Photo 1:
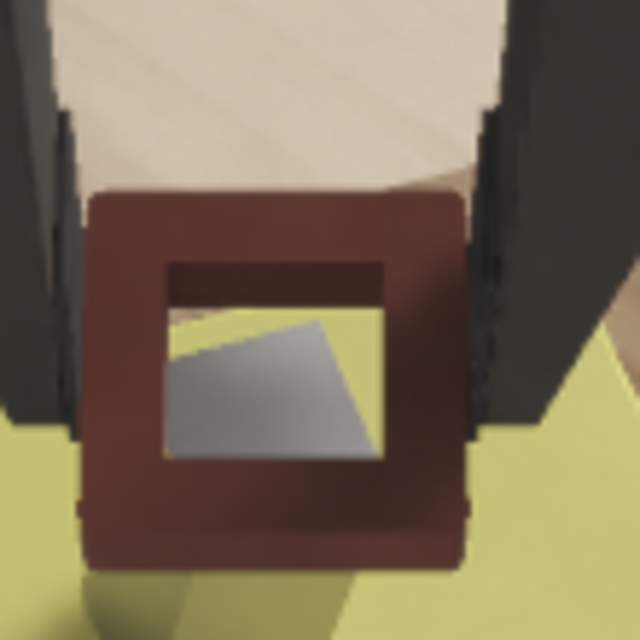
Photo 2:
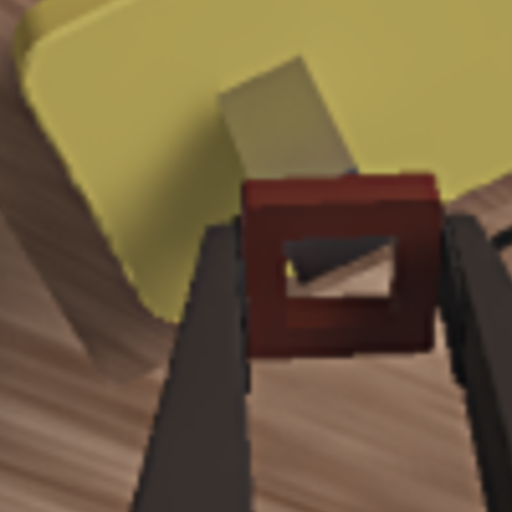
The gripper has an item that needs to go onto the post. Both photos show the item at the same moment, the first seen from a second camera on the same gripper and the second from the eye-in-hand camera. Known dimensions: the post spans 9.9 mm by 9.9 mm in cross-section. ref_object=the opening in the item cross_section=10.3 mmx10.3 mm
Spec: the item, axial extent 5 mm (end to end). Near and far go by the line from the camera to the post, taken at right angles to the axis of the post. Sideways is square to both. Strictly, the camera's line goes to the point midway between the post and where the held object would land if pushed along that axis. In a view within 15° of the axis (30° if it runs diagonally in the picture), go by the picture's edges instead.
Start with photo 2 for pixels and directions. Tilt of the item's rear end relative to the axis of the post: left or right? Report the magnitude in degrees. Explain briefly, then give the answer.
Leading end at [337, 253]
10 mm back along its center line: [346, 318]
If it were straight, that would be at [363, 311]
The difference has a component of 18.5 px left
At about 11.05 px/mm, that's 18.5 / 11.05 = 1.7 mm
Its rear end leans asin(1.7 / 10) = 10° that way, so its leading end points right
Final answer: left, 10°

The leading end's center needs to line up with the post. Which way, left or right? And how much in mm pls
right, 0.3 mm

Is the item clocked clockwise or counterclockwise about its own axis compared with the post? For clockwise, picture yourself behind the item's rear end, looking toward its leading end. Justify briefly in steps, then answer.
Across its leading end, its midline runs from [241, 257] to [432, 248]
Matched to the post, that would run from [248, 284] to [427, 220]
So it's rolled about 21° clockwise
Final answer: clockwise

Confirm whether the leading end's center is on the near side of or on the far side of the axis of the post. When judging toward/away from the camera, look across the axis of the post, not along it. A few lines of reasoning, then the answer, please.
Photo 2: leading end at [337, 253], post at [328, 227]
Photo 1: leading end at [273, 404], post at [262, 426]
Let g be the gap along the axis, d the offset away from photo 2's camera, and s the offset to the right in photo 2
s ≈ -0.3 mm
In photo 2 it looks 2.5 mm out along the axis: 0.57 g + 0.82 d = 2.5
In photo 1 it looks 1.2 mm out along the axis: 0.52 g - 0.7 d + 0.49 s = 1.2
Solving: g = 3.5 mm, d = 0.6 mm
Final answer: far side
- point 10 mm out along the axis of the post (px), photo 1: [296, 319]
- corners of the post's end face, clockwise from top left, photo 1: [133, 367], [318, 319], [392, 486], [204, 538]
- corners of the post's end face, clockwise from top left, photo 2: [262, 211], [357, 166], [392, 243], [300, 286]
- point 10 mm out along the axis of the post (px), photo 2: [354, 284]
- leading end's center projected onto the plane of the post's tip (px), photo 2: [328, 234]
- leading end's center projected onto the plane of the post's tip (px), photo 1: [262, 439]
